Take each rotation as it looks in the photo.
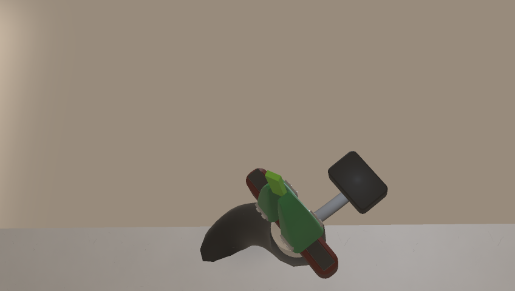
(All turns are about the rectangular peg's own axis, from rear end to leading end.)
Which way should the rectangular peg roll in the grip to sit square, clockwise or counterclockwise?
clockwise

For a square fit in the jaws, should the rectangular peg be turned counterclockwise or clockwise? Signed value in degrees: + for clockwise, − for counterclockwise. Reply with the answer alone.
27
